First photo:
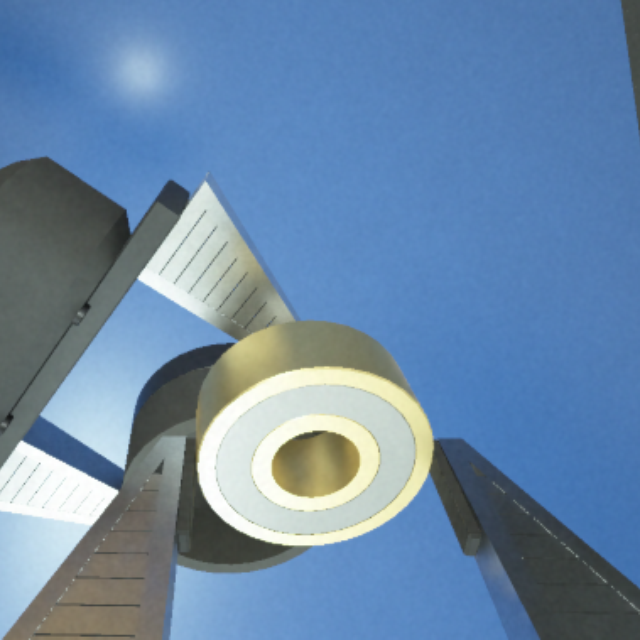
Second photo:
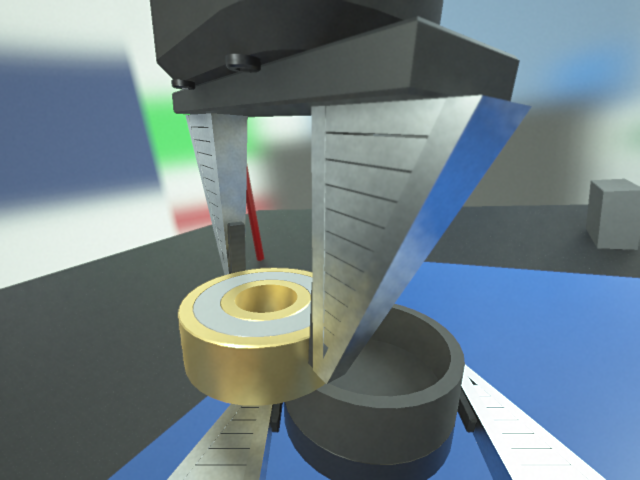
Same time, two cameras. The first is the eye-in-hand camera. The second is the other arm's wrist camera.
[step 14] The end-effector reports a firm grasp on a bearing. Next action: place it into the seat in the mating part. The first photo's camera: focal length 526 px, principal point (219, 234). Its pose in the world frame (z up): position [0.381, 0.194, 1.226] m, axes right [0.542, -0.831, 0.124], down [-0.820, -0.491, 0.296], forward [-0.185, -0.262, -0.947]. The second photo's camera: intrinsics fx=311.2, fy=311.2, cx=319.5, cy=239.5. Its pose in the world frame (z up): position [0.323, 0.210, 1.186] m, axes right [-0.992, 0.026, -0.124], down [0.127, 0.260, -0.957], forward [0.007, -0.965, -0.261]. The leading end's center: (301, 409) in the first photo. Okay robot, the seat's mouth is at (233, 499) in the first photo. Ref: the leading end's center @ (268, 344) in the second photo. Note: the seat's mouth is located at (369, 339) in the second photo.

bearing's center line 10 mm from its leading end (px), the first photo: (311, 447)
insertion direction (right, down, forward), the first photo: [-0.03, -0.39, 0.92]
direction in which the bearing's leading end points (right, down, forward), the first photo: [-0.03, -0.39, 0.92]
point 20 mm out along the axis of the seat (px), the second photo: (373, 273)
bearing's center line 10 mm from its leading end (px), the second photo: (267, 311)
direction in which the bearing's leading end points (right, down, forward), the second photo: [-0.01, 0.96, 0.28]
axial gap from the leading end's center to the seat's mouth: 0.1 mm
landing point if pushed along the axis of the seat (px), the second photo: (268, 345)
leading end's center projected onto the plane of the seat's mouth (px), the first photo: (301, 408)
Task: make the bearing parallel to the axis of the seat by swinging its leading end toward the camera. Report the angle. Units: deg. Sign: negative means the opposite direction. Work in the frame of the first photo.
0
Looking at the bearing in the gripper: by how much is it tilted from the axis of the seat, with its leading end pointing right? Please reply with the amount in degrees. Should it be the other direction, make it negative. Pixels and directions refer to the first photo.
0
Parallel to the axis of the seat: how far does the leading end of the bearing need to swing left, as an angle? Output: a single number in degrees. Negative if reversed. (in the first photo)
0
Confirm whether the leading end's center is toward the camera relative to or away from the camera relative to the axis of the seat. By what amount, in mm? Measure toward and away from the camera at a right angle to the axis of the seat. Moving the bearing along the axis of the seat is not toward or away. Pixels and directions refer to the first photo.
toward, 22.7 mm
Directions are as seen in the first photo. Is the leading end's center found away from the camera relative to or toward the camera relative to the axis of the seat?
toward
